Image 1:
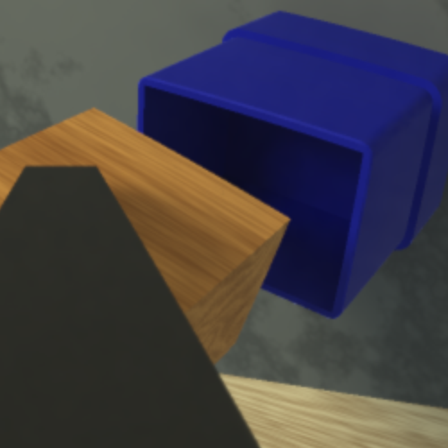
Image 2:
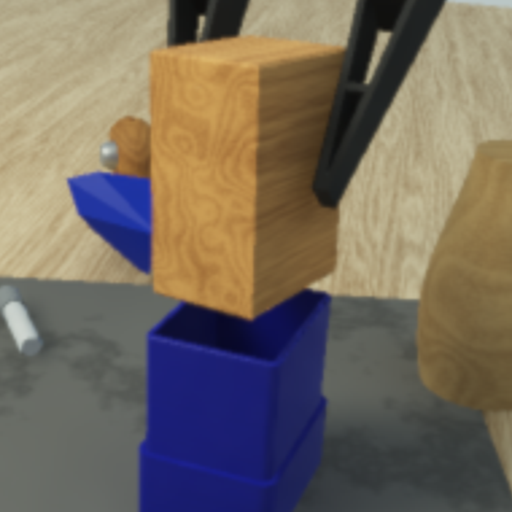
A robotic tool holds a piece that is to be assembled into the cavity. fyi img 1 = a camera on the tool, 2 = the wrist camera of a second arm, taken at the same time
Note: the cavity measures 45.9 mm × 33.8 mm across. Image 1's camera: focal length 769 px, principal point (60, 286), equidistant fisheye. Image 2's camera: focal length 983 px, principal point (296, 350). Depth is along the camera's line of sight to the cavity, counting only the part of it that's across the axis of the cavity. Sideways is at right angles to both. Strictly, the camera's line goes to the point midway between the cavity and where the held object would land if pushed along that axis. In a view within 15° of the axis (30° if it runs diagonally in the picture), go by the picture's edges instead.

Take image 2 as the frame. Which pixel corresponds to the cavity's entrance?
(244, 312)
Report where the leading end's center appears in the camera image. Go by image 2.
(247, 283)
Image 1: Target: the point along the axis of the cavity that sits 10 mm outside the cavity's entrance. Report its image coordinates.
(211, 217)
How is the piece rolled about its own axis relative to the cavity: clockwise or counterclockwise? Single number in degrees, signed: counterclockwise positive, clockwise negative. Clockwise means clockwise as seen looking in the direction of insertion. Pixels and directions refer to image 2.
-12.5
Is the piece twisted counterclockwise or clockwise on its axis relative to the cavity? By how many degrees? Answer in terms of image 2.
12.5° clockwise
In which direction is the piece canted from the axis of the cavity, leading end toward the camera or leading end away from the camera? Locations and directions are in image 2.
toward
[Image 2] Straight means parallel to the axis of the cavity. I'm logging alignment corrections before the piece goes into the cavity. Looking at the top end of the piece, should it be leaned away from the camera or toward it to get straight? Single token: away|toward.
toward
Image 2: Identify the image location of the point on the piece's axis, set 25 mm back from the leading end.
(250, 190)
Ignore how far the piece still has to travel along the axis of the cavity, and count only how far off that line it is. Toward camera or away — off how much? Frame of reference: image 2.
8 mm toward the camera.
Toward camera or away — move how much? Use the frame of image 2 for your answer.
8 mm away from the camera.
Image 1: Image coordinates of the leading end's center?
(168, 224)
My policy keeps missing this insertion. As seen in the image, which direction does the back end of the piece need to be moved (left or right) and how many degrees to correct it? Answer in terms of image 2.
Right, 1.8 degrees
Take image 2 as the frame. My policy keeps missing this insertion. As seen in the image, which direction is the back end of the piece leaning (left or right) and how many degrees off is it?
Left, 1.8 degrees
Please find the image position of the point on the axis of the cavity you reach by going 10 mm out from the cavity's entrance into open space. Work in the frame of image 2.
(246, 279)
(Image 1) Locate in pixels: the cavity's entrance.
(239, 196)
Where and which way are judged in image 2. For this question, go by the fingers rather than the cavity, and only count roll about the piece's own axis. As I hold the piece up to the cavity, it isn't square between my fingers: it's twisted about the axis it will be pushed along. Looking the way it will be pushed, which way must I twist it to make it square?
Counterclockwise
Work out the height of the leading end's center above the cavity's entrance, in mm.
13
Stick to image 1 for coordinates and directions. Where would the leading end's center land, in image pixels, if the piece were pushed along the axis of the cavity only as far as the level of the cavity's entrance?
(205, 198)
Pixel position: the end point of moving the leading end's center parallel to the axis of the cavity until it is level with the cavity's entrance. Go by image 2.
(245, 326)
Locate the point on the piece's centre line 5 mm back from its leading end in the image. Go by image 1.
(154, 234)
